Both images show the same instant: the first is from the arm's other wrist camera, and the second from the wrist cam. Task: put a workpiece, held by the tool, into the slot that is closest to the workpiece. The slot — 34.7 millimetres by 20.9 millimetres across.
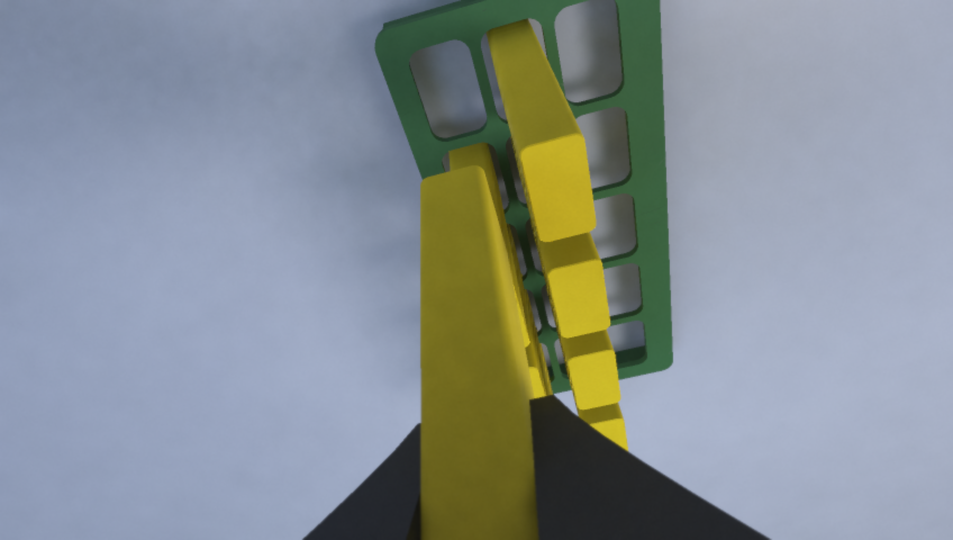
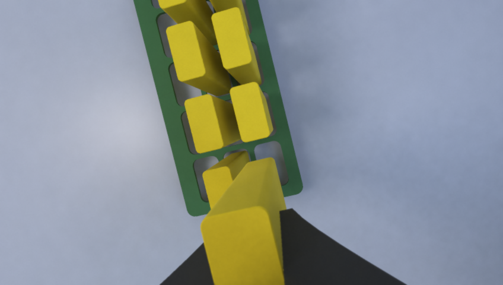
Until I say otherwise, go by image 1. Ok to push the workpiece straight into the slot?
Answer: Yes. It's lined up and straight, so push it straight in.
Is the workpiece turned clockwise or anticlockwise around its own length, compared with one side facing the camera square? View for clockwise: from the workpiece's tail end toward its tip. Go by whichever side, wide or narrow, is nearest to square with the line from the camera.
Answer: anticlockwise
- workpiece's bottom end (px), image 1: [465, 220]
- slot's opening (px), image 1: [449, 93]
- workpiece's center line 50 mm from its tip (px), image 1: [483, 387]
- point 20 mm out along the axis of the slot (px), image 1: [452, 119]
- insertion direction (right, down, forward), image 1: [-0.07, -0.64, 0.76]
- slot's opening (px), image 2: [271, 165]
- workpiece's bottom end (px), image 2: [266, 187]
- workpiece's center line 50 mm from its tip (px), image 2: [259, 219]
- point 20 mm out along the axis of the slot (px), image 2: [270, 169]
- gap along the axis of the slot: 7.6 cm
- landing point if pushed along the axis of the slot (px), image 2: [270, 165]
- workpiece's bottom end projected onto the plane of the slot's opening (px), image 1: [452, 92]
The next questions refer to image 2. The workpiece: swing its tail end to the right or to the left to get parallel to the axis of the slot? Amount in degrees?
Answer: 0°
